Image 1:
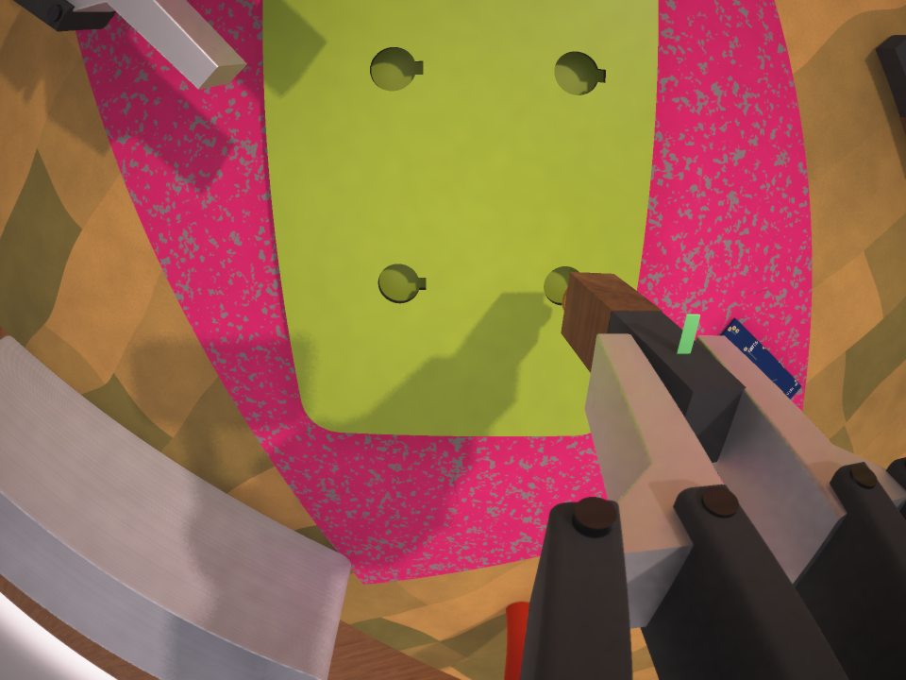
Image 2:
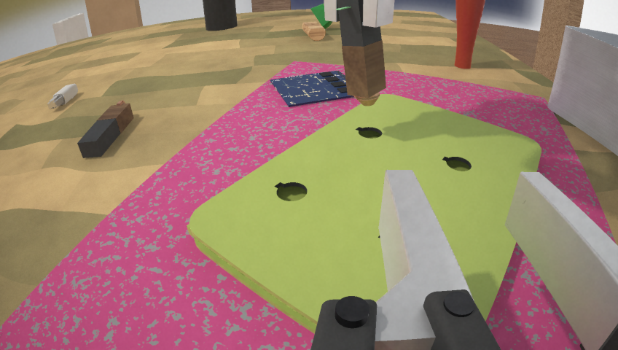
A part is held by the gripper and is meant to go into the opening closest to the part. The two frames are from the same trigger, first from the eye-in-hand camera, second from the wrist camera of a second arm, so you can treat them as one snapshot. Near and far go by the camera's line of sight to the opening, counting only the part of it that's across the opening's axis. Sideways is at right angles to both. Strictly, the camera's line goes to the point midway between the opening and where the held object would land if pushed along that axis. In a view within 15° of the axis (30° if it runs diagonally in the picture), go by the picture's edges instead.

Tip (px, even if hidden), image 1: (578, 294)
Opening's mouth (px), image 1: (564, 286)
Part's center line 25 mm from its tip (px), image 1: (613, 329)
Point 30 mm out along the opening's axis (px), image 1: (584, 323)
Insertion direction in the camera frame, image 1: [0.02, -0.45, 0.89]
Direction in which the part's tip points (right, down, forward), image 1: [-0.12, -0.43, 0.89]
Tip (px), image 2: (368, 104)
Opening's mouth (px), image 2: (370, 132)
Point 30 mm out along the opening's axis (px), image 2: (373, 84)
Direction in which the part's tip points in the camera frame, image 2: [0.15, 0.85, 0.51]
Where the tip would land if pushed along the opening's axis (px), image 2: (366, 135)
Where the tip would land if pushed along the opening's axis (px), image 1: (564, 272)
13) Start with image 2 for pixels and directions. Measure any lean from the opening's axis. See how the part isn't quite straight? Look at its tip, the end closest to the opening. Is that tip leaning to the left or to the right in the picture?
Right
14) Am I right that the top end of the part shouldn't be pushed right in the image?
No
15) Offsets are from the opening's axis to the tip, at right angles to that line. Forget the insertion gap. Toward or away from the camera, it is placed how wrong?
Too much toward the camera
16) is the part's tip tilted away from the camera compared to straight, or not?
no
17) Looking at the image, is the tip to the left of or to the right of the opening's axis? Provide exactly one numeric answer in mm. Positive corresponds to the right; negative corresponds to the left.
-2.1
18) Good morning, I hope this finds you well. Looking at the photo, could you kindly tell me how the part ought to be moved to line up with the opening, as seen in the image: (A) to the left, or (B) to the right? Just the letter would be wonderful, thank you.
B
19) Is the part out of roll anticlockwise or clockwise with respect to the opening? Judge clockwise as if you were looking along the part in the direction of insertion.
Clockwise
